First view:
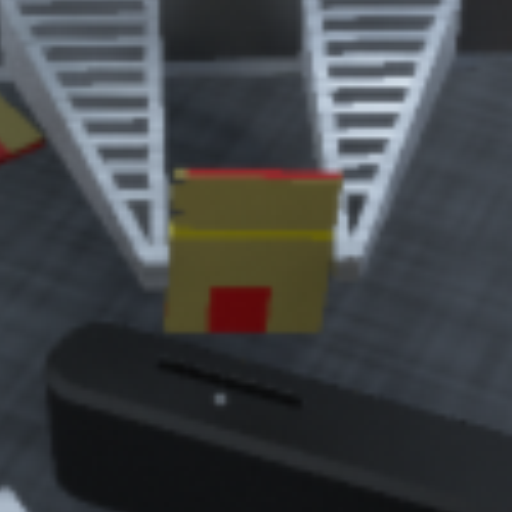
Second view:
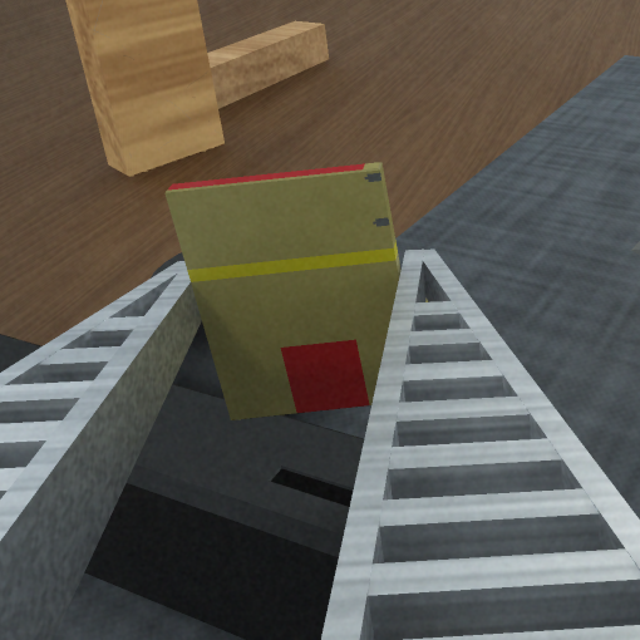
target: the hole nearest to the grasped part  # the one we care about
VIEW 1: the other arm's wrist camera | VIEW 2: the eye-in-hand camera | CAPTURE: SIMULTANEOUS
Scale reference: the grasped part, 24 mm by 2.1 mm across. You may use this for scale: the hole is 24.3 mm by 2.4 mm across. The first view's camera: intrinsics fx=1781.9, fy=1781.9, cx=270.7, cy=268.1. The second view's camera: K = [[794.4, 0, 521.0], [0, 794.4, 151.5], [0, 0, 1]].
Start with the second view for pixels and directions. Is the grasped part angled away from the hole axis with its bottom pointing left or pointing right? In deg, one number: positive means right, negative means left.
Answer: 3
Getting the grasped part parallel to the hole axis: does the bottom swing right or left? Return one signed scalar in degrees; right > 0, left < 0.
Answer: -3
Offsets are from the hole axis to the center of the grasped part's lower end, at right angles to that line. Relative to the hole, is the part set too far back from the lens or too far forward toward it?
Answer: Too far back from the lens, 2.2 mm.
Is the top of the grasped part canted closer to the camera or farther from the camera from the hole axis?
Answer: farther
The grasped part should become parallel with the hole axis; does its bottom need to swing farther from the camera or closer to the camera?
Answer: farther
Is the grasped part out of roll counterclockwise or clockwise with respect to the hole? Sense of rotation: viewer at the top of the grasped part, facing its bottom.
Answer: counterclockwise
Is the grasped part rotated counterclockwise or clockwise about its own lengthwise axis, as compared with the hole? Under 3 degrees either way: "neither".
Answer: counterclockwise
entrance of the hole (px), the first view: [230, 382]
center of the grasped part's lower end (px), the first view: [241, 328]
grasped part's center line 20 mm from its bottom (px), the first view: [252, 234]
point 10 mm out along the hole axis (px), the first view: [230, 338]
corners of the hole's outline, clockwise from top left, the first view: [162, 357], [304, 397], [299, 407], [157, 367]
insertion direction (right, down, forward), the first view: [-0.02, 0.73, 0.69]
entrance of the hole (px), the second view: [351, 497]
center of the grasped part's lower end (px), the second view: [327, 405]
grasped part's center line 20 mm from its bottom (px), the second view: [295, 269]
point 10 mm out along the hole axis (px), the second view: [342, 439]
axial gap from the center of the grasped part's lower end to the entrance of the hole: 14.0 mm
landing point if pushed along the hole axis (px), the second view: [340, 487]
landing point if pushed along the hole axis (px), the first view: [241, 390]
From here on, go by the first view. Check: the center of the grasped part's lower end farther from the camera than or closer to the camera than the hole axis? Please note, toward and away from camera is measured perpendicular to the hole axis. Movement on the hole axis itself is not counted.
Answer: closer
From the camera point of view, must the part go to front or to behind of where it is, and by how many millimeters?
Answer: To behind, 1.7 mm
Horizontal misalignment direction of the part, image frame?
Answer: right
